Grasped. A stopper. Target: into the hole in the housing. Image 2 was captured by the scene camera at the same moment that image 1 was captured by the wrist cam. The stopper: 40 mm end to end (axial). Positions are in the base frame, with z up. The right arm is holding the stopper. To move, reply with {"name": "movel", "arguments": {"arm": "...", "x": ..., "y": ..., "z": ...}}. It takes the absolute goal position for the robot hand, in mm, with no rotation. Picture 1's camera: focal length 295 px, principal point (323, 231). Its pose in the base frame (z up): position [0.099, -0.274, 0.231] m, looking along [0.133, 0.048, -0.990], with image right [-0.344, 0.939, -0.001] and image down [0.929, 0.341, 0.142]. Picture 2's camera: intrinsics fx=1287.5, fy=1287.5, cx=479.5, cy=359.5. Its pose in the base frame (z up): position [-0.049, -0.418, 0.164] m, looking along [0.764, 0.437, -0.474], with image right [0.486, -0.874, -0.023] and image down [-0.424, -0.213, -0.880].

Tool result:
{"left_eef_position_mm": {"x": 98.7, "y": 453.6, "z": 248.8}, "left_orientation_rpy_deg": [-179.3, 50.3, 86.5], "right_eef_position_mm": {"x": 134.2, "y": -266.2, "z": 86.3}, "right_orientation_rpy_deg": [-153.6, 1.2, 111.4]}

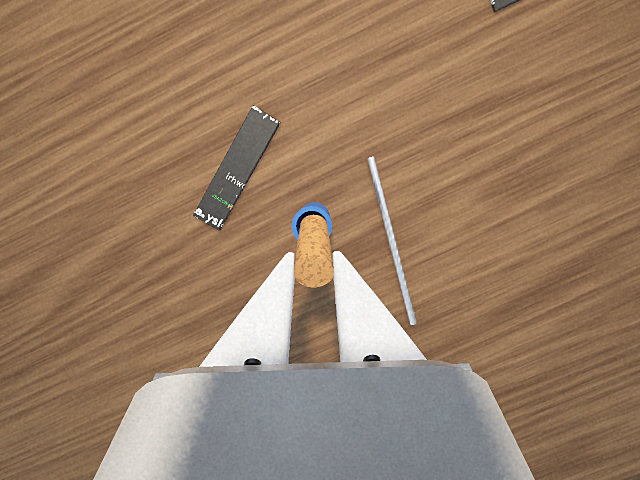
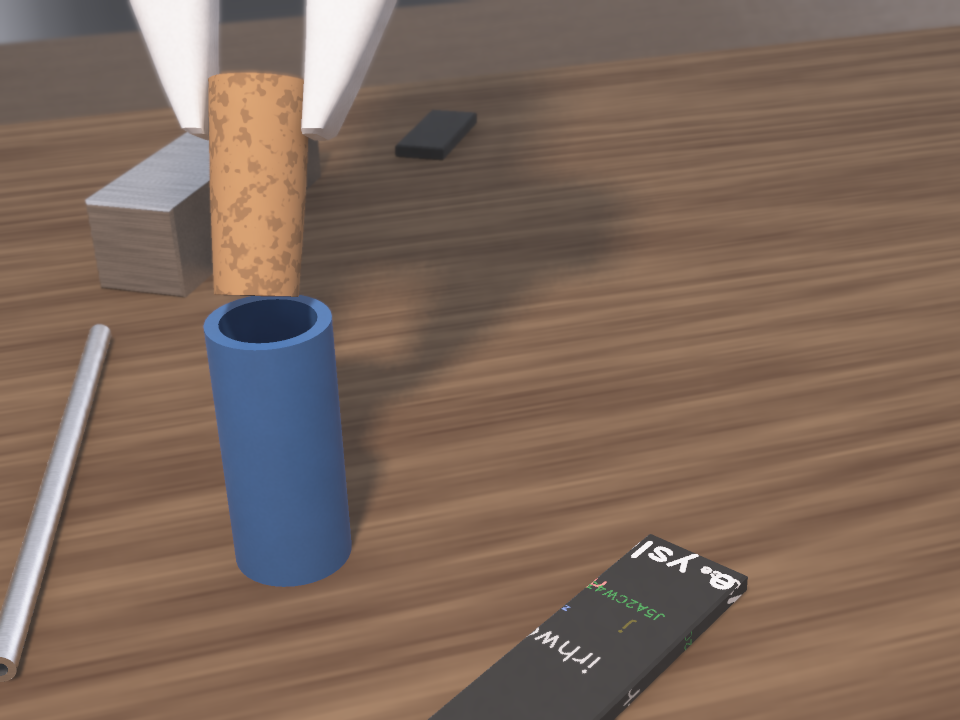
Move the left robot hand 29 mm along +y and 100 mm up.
{"name": "movel", "arguments": {"arm": "left", "x": 98.7, "y": 482.6, "z": 348.8}}
